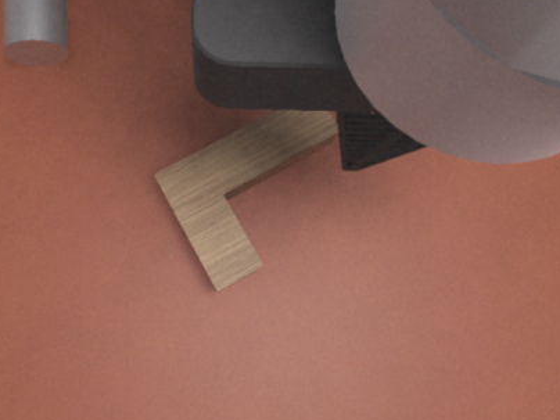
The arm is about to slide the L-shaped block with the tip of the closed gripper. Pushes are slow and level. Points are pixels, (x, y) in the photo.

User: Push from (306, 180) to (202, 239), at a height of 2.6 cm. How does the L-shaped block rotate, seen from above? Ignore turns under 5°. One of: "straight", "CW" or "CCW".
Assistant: CW
